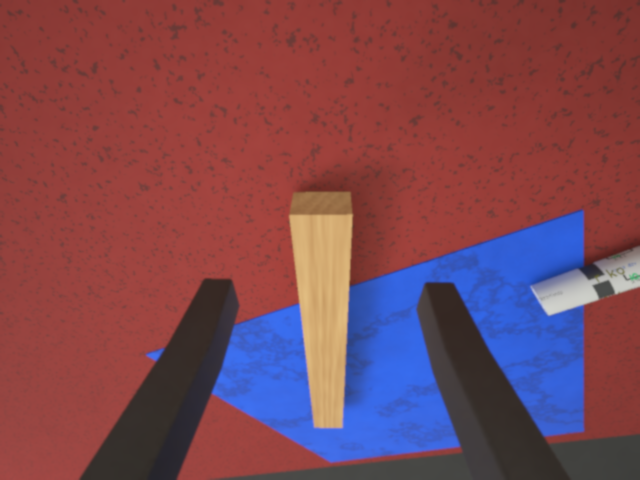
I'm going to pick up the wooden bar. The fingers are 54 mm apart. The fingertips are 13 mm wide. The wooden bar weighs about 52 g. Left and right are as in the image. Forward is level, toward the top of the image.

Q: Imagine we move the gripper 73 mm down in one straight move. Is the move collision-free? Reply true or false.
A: false
